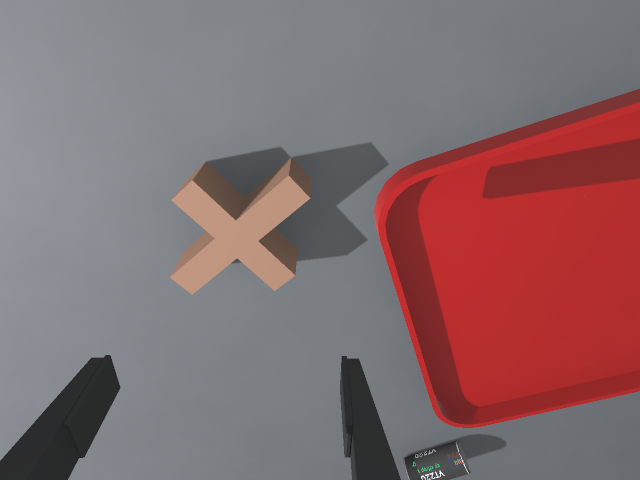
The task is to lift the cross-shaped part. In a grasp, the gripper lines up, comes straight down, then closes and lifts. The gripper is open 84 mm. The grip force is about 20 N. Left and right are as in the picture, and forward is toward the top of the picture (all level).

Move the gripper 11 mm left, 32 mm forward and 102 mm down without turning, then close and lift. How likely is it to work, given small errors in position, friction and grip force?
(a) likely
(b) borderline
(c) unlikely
b
